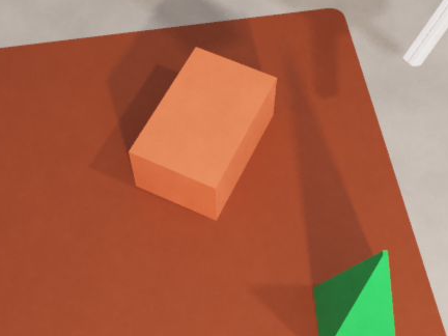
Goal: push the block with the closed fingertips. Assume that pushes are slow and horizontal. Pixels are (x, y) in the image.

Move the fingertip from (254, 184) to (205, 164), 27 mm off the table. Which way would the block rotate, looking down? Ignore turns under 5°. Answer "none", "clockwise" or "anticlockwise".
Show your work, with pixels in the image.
In the image, it goes mostly left.
The center of mass is at (205, 132).
The push's line passes below the center of mass.
Pushing left, below the center of mass, turns it clockwise.
Answer: clockwise
